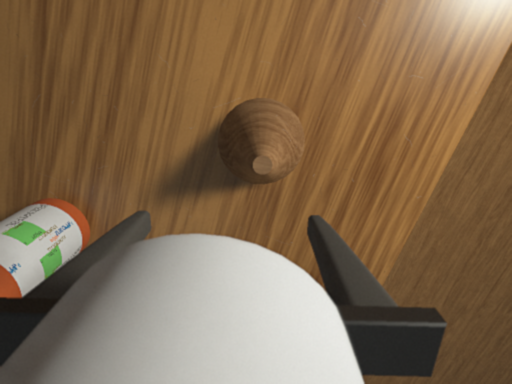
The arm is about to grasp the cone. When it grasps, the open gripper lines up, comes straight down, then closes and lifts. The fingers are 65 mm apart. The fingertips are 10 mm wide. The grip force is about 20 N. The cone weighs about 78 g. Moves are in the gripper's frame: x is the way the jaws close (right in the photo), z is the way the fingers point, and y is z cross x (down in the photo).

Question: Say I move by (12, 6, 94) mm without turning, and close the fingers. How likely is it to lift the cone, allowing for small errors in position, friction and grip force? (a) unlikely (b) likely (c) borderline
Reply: c

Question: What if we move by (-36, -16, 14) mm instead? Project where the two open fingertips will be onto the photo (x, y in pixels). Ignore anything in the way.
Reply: (74, 171) and (223, 175)

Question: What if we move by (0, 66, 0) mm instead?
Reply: (162, 343) and (296, 346)

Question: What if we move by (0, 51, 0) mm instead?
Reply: (160, 320) and (298, 323)

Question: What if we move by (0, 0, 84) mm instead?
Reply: (190, 166) and (288, 169)
